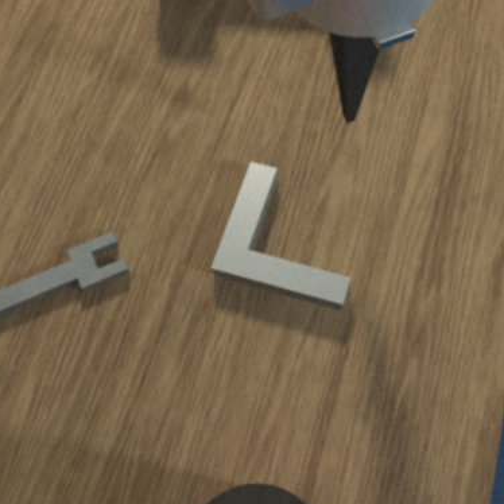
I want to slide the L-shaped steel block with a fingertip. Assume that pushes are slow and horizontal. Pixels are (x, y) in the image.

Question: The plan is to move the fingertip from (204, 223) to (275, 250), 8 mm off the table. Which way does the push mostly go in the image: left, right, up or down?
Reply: right

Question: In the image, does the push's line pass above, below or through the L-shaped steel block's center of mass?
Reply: Through it

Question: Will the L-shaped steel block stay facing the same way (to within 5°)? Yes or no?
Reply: Yes
